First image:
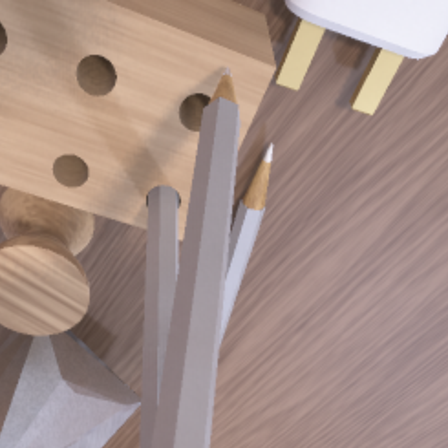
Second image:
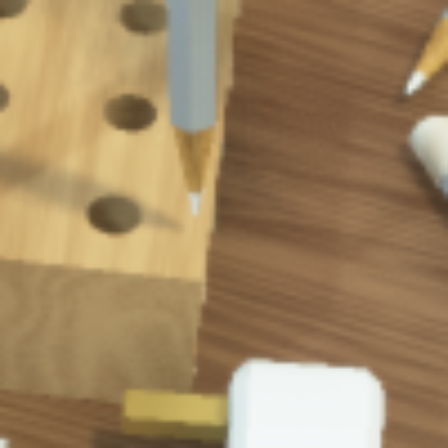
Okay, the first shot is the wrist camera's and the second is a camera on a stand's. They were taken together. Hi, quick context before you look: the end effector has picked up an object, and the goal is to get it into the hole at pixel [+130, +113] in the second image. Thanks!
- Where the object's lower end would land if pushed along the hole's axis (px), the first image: [226, 61]
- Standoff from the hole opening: 4.0 mm
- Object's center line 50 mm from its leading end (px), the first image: [210, 208]
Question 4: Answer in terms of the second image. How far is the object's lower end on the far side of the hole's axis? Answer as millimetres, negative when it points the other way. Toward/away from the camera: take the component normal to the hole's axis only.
-27.4
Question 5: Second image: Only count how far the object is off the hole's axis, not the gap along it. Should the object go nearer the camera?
No
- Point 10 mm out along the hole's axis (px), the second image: [133, 67]
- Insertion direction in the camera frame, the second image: [-0.04, 0.65, 0.76]
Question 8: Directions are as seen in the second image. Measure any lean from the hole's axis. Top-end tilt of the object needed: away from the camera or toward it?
The top end needs tilting 5° toward the camera.
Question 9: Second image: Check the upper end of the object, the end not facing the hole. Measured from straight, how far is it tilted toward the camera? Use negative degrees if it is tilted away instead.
-5°
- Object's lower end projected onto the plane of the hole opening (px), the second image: [193, 231]
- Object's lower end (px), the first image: [227, 68]
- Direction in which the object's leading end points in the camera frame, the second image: [0.05, 0.71, 0.70]
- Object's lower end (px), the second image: [195, 213]
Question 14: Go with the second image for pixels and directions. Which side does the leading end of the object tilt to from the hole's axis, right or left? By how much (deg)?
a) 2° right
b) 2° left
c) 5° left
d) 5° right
d
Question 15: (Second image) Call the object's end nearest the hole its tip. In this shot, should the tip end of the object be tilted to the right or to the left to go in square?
It should be tilted to the left.
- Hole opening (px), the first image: [96, 76]
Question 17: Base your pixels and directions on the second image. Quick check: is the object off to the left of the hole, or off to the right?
It's off to the right.
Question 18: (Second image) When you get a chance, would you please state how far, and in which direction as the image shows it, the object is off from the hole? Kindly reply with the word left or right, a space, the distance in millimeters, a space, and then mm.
right 12.3 mm
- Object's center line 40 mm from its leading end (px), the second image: [191, 8]
